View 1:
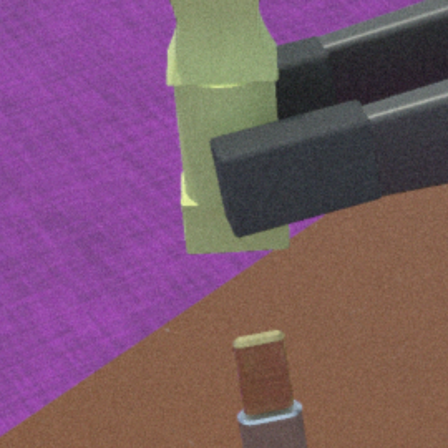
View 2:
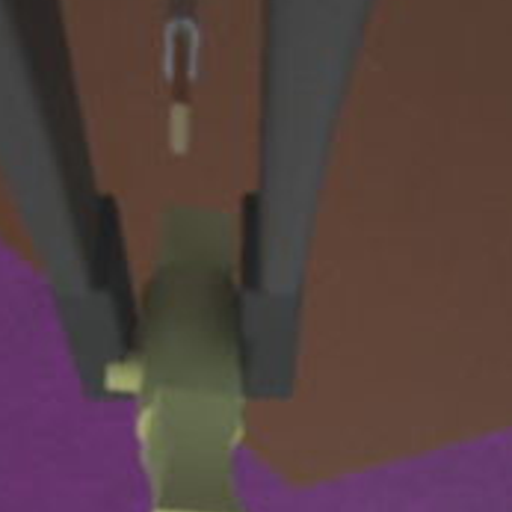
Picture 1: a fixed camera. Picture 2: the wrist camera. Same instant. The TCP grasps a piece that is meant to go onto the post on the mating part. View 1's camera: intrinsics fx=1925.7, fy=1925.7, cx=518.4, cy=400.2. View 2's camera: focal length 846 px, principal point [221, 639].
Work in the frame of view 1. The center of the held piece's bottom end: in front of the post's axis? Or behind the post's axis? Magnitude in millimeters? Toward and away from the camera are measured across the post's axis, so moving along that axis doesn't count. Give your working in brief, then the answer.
View 1: leading end at [238, 234], post at [258, 336]
View 2: leading end at [189, 252], post at [179, 132]
Let g be the gap along the axis, d the offset away from view 1's camera, and s the offset to the right in view 1
s ≈ -0.7 mm
In view 1 it looks 19.5 mm out along the axis: 0.8 g + 0.6 d = 19.5
In view 2 it looks 2.1 mm across the axis (right is positive): -1.0 d + 0.08 s = 2.1
Solving: g = 26.0 mm, d = -2.2 mm
Answer: 2.2 mm in front
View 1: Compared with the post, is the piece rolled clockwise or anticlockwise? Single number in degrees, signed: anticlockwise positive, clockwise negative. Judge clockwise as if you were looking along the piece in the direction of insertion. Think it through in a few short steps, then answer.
Across its leading end, its midline runs from [187, 237] to [289, 231]
Matched to the post, that would run from [187, 241] to [288, 227]
So it's rolled about 9° clockwise
Answer: -9
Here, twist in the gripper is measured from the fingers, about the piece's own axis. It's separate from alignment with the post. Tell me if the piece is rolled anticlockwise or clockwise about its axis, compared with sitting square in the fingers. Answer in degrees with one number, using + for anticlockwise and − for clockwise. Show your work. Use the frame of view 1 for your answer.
Across its leading end, its midline runs from [187, 237] to [289, 231]
Square in the fingers, that would run from [188, 244] to [287, 225]
So it's rolled about 14° clockwise
Answer: -14
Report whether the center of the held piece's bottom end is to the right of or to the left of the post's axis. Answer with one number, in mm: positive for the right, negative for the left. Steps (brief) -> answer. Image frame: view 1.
Leading end at [238, 234], post at [258, 336]
Gap along the axis ≈ 25.9 mm
Pushed straight on, it lands at [255, 343]
Its miss has a component of 3.7 px to the left
Scale that way ≈ 5.1 px/mm
Offset = 3.7 / 5.1 = 0.7 mm
Answer: -0.7
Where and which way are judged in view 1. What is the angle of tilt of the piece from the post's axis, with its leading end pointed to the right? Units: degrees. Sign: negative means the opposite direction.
-3
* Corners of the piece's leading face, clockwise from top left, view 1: [187, 219], [288, 214], [290, 249], [186, 255]
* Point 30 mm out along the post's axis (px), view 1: [238, 209]
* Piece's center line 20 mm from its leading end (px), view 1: [229, 143]
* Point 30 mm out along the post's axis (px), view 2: [177, 267]
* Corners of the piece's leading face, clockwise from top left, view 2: [164, 200], [236, 213], [212, 296], [148, 287]
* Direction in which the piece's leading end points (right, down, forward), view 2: [-0.01, -0.93, 0.36]
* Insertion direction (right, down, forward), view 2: [0.00, -0.95, 0.31]
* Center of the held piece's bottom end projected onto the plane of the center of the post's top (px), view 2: [191, 137]
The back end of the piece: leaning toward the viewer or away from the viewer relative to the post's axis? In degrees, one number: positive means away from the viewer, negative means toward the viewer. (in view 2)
-3
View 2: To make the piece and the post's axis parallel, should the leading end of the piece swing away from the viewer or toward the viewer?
Toward
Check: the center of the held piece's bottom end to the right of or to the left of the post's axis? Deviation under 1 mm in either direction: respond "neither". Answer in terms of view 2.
Right
